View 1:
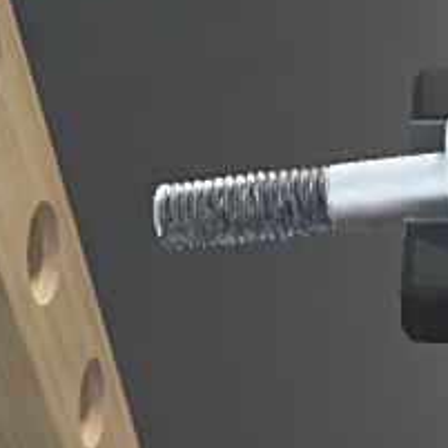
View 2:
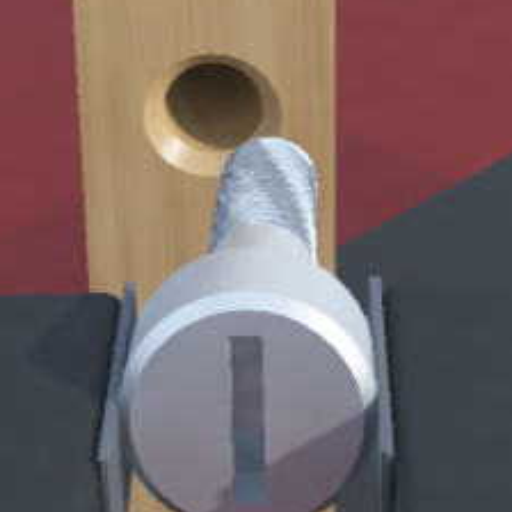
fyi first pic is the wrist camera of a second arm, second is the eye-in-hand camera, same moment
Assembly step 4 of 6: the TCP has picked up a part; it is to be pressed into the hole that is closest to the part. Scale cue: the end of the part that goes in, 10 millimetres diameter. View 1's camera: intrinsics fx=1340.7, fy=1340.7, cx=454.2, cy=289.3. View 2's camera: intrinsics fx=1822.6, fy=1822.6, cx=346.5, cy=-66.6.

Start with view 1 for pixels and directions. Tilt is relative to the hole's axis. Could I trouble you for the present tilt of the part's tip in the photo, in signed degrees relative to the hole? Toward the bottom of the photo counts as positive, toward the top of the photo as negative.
+7°
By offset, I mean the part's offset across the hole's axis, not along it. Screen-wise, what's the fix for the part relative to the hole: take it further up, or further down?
Take it further down on the screen.
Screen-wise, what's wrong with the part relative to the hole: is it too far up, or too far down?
It's too far up on the screen.
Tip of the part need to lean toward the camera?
Yes
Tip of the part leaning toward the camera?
No
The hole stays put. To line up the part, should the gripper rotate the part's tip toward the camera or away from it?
Rotate the tip 8° toward the camera.
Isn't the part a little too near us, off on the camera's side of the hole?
No
